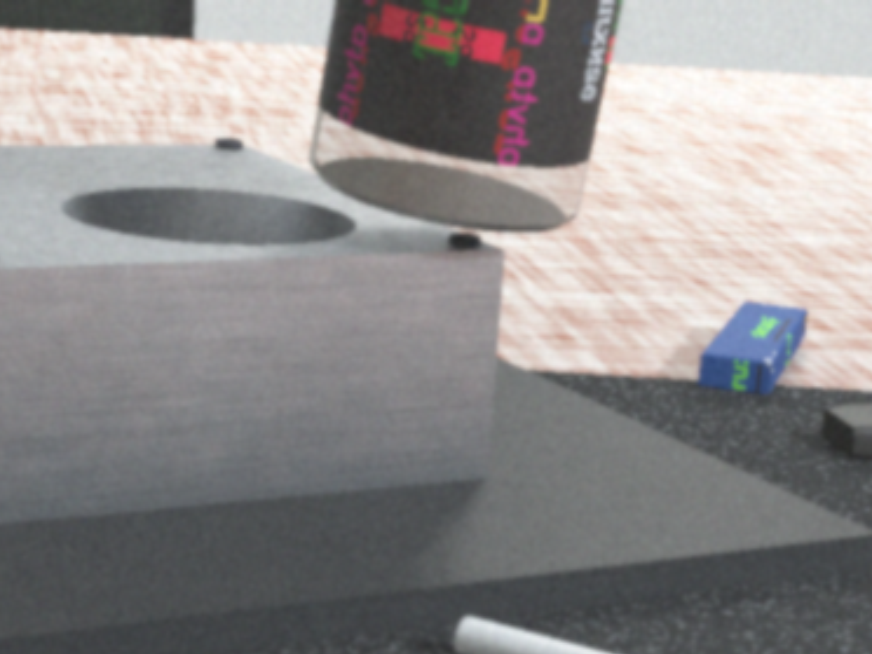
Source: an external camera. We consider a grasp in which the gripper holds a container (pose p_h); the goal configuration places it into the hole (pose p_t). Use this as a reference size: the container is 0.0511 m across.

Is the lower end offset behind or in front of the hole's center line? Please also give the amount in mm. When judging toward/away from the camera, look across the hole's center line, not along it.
Unclear from this view: probably between 8 mm in front and 2 mm behind. A closer look or another angle would help.

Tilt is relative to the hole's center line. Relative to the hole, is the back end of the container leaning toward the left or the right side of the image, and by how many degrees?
Toward the right side, 6 degrees

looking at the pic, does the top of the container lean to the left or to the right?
right

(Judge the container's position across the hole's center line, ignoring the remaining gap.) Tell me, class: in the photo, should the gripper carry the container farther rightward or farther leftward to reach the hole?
It should carry it farther leftward.

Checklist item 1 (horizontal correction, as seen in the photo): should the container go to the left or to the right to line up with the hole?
Left

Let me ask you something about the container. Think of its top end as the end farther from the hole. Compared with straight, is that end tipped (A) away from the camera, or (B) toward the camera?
B

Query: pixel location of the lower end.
(443, 194)

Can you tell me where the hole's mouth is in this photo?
(210, 215)

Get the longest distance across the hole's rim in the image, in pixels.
296 px

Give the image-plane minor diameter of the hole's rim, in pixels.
55 px

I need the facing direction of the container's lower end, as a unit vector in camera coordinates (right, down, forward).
[-0.21, 0.91, 0.35]

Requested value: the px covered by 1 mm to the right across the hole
5.4

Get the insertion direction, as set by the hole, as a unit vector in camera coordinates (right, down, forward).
[-0.09, 0.95, 0.30]

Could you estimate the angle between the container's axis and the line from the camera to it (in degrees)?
77°

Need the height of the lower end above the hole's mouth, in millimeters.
8 mm

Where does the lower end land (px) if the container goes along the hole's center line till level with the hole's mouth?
(440, 236)

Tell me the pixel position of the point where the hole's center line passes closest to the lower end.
(211, 172)

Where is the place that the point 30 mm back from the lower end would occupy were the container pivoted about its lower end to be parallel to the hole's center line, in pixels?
(454, 30)
